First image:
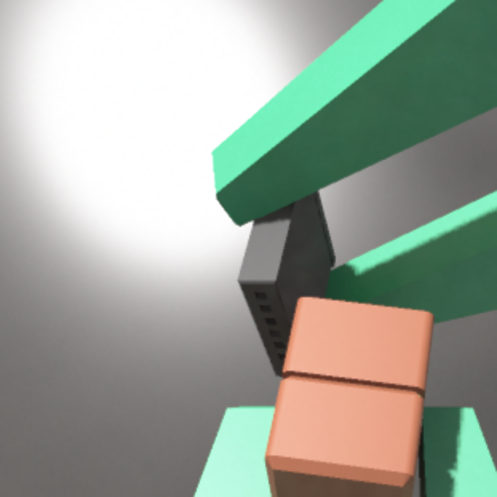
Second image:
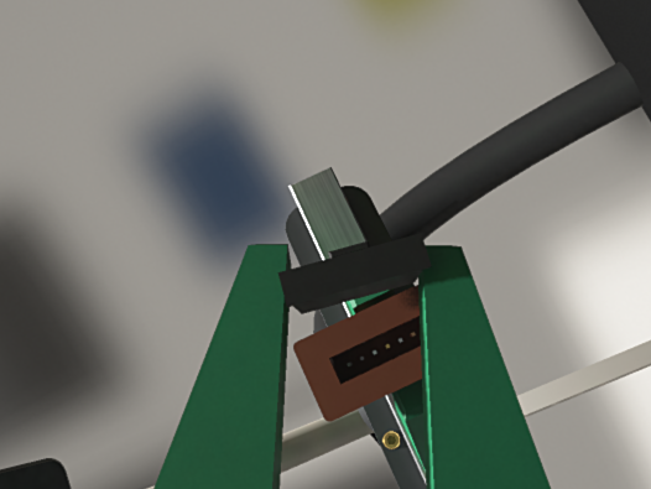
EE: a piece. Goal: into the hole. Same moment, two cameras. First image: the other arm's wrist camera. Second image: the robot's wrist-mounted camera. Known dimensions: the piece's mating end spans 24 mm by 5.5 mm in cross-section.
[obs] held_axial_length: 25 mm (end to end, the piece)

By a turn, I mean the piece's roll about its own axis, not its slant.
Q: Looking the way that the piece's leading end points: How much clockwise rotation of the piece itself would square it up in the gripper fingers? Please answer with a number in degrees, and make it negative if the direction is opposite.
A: 16.1
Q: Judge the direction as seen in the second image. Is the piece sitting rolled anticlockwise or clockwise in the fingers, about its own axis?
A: anticlockwise
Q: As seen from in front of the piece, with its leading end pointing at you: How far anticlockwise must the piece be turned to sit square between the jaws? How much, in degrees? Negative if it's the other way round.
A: 16.1
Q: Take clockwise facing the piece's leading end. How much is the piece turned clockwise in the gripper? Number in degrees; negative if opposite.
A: 16.1
